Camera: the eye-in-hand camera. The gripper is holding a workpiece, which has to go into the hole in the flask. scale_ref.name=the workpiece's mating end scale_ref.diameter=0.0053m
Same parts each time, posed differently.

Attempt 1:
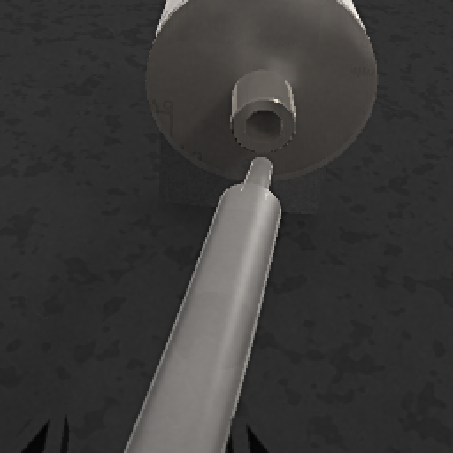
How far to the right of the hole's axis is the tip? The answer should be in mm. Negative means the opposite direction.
-0.7
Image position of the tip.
x=261, y=166

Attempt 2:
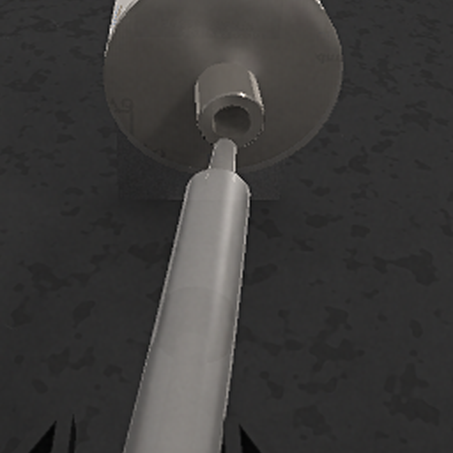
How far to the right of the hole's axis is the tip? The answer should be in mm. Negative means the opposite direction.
-2.0
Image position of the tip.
x=225, y=147

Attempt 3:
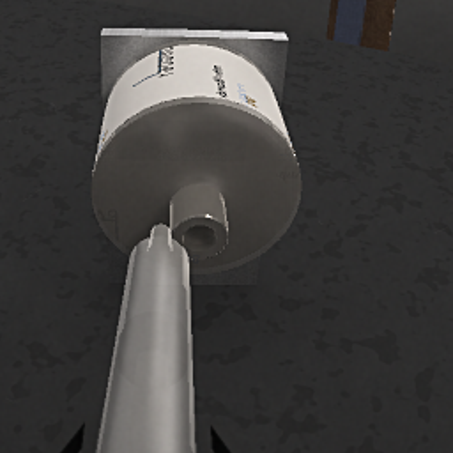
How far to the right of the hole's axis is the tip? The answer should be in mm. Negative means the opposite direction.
-8.5
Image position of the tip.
x=161, y=233

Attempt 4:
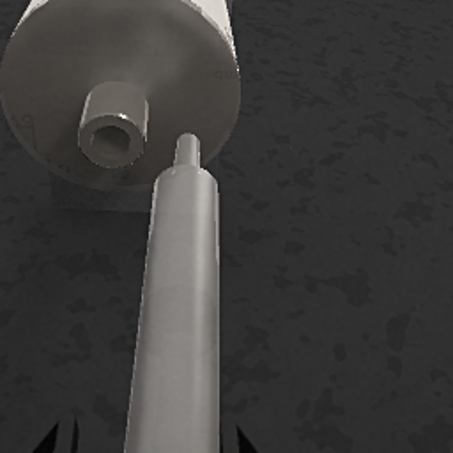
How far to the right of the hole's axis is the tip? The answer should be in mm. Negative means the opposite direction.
15.2
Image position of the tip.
x=188, y=142

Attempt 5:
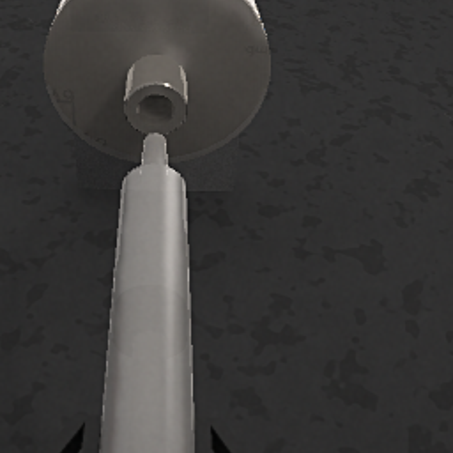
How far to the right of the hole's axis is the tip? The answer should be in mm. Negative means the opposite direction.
0.0
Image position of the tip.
x=155, y=141

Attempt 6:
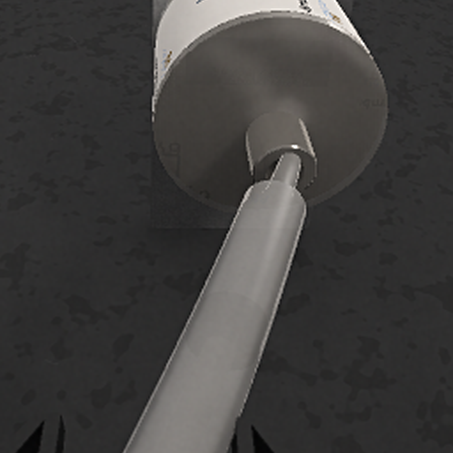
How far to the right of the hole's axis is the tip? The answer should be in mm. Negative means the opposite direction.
1.6
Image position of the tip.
x=290, y=161

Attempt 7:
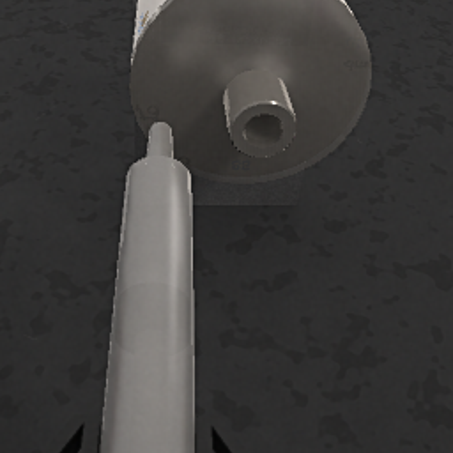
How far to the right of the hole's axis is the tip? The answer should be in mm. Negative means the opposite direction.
-20.0
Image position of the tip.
x=160, y=130

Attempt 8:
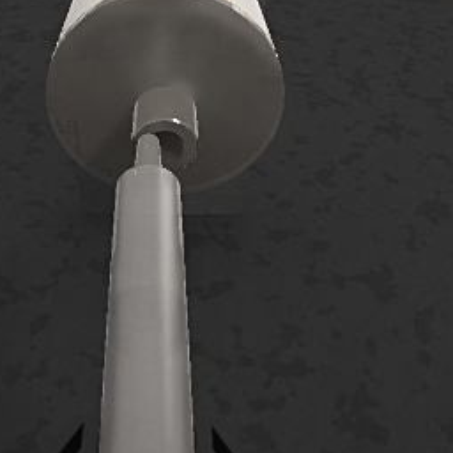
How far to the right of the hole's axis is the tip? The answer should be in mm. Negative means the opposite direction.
-3.3
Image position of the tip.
x=148, y=142
